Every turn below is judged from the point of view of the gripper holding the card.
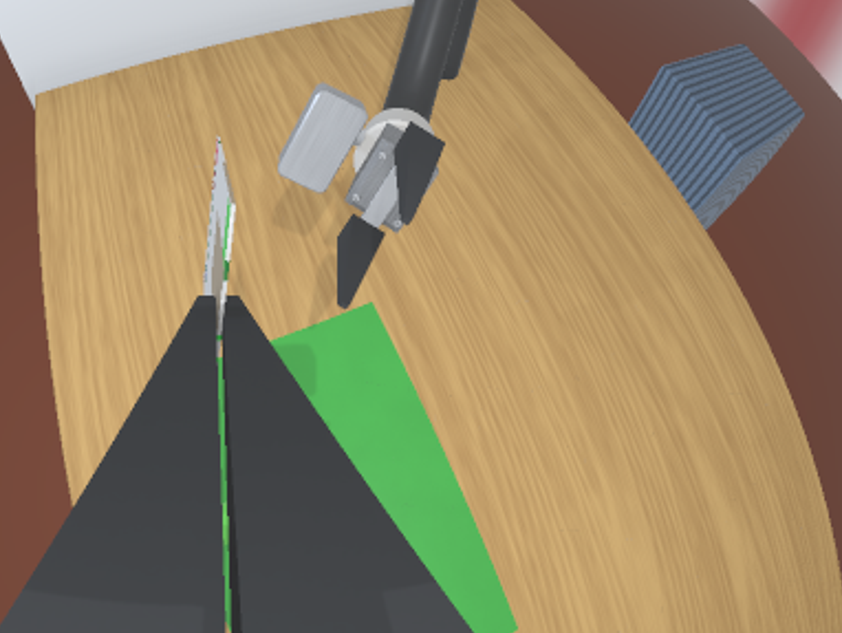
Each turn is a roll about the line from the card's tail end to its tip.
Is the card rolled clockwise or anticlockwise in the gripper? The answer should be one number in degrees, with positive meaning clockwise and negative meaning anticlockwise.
5.0
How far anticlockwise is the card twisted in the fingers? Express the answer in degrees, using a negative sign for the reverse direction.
-5.0
